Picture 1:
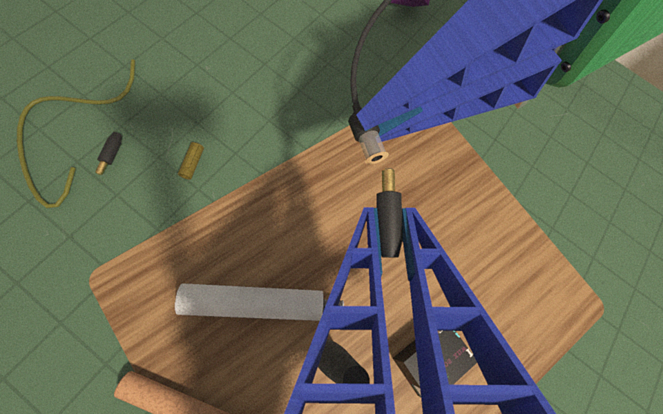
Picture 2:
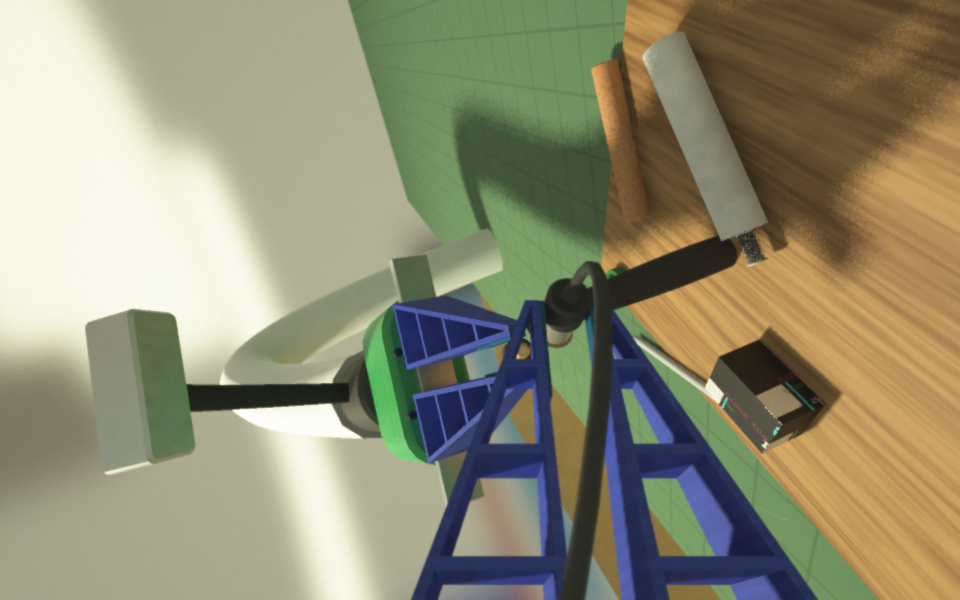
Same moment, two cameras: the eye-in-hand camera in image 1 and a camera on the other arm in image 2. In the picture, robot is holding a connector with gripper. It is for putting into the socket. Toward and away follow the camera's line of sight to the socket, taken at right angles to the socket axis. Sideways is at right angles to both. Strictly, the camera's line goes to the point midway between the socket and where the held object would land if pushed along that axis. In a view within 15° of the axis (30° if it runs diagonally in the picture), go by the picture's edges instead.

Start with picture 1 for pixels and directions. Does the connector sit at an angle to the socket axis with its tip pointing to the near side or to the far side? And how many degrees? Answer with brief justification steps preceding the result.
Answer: If it were straight, the connector would be seen about 71° from end-on
It's seen about 73° from end-on
Its tail end leans 73 - 71 = 2° to the far side, so its tip points to the near side
Answer: Near side, 2°

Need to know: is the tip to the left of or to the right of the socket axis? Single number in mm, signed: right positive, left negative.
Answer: +2.8

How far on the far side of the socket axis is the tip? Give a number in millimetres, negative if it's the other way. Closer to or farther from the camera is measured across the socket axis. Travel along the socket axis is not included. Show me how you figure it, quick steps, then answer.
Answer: Picture 1: tip at (388, 169), socket at (376, 158)
Picture 2: tip at (522, 350), socket at (555, 331)
Let g be the gap along the axis, d the offset away from picture 1's camera, and s the offset to the right in picture 1
s ≈ 2.8 mm
In picture 1 it looks 6.1 mm out along the axis: 0.93 g + 0.36 d = 6.1
In picture 2 it looks -7.7 mm across the axis (right is positive): 0.92 d + 0.39 s = -7.7
Solving: g = 10.3 mm, d = -9.6 mm
Answer: -9.6

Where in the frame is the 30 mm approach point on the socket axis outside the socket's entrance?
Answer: (400, 217)

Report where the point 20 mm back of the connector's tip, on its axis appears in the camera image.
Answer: (389, 215)

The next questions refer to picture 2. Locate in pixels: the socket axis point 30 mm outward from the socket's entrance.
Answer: (541, 364)

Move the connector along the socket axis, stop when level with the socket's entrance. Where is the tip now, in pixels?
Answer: (525, 338)

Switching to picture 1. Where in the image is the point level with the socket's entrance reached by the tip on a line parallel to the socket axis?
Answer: (379, 148)
